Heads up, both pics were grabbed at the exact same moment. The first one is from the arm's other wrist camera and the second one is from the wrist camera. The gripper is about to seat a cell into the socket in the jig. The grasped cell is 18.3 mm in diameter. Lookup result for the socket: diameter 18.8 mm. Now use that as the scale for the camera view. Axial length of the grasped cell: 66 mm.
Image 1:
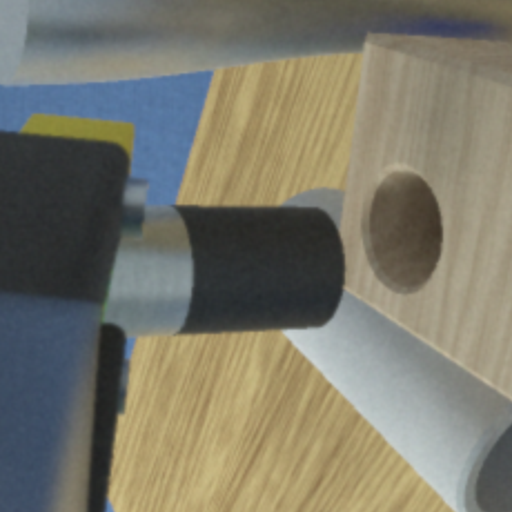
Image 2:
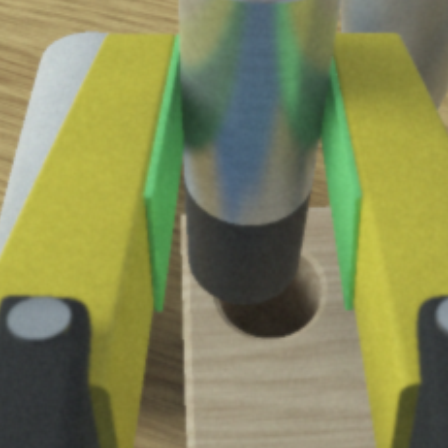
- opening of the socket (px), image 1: [399, 229]
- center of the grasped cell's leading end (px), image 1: [314, 267]
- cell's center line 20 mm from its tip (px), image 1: [192, 270]
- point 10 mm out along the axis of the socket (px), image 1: [348, 233]
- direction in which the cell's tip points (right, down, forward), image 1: [0.91, -0.02, 0.41]
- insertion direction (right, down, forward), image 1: [0.89, -0.09, 0.45]
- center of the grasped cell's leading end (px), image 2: [243, 256]
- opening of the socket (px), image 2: [270, 288]
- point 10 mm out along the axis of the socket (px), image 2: [270, 265]
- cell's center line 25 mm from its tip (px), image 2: [249, 166]
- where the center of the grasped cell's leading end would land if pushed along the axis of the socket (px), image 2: [244, 295]
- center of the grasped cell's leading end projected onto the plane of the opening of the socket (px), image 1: [399, 258]
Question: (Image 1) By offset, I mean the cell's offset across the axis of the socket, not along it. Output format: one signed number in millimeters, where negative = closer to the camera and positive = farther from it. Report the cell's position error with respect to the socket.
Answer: 0.8
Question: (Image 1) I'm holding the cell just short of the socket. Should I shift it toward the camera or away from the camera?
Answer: I should shift it toward the camera.
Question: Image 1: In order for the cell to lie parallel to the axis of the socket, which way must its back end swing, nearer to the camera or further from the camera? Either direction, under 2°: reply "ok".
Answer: nearer
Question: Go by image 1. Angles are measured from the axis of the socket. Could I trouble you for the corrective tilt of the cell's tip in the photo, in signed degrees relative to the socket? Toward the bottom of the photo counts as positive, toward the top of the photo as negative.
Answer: -4°
